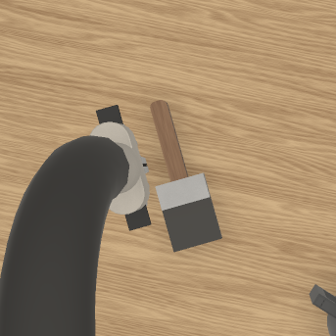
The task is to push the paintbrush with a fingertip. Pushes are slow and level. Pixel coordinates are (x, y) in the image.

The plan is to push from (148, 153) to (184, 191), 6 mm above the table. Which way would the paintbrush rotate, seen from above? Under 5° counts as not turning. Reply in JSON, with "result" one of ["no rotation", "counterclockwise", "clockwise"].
{"result": "no rotation"}
